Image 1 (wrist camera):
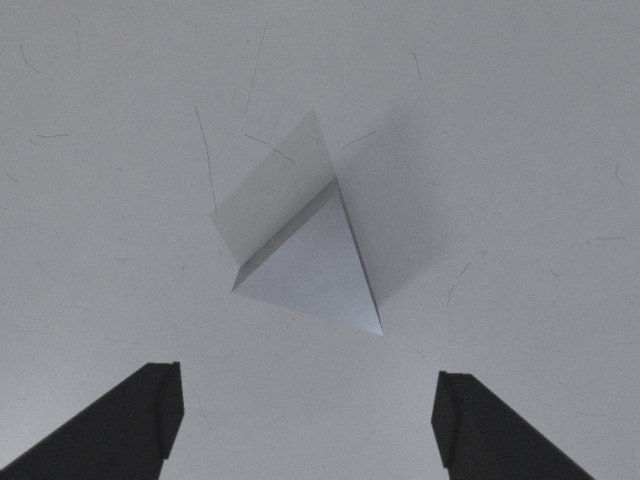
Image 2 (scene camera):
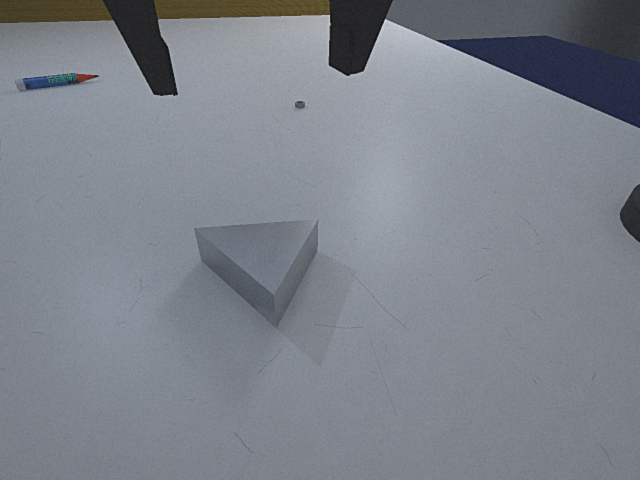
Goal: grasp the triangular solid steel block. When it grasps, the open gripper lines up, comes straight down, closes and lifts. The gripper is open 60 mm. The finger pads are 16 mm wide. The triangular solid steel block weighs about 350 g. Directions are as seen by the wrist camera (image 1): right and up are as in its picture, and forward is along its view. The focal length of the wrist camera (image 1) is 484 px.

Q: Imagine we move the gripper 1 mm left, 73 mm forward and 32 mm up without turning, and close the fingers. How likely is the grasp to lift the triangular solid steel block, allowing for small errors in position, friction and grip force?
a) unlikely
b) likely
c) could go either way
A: a

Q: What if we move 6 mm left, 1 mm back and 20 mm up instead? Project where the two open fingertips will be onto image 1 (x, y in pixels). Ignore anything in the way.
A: (158, 304) and (412, 313)
